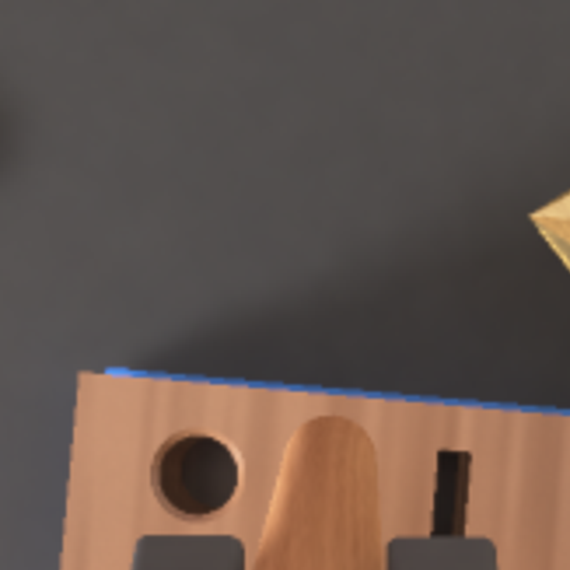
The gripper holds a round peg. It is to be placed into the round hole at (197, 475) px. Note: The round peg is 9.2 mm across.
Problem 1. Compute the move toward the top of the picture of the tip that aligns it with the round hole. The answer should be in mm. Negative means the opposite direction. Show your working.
Tip at (330, 460), round hole at (197, 475)
Gap along the axis ≈ 29.8 mm
Pushed straight in, it lands at (334, 458)
Its miss has a component of 17.2 px toward the top of the picture
Scale that way ≈ 8.53 px/mm
Offset = 17.2 / 8.53 = 2.0 mm
Answer: -2.0

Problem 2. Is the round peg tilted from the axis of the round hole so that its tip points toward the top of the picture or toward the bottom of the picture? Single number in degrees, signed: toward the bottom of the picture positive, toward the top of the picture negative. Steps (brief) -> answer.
Tip at (330, 460)
30 mm back along its center line: (324, 519)
If it were straight, that would be at (324, 464)
The difference has a component of 55.0 px toward the bottom of the picture
At about 12.13 px/mm, that's 55.0 / 12.13 = 4.5 mm
Its rear end leans asin(4.5 / 30) = 9° that way, so its tip points toward the top of the picture
Answer: -9

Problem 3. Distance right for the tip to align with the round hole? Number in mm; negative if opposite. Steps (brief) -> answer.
Tip at (330, 460), round hole at (197, 475)
Gap along the axis ≈ 29.8 mm
Pushed straight in, it lands at (334, 458)
Its miss has a component of 137.0 px right
Scale that way ≈ 8.51 px/mm
Offset = 137.0 / 8.51 = 16.1 mm
Answer: -16.1
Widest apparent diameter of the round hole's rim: 80 px
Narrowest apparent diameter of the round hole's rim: 79 px
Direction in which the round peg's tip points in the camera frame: [0.02, -0.11, 0.99]
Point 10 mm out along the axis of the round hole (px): (189, 476)
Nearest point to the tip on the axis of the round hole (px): (169, 481)
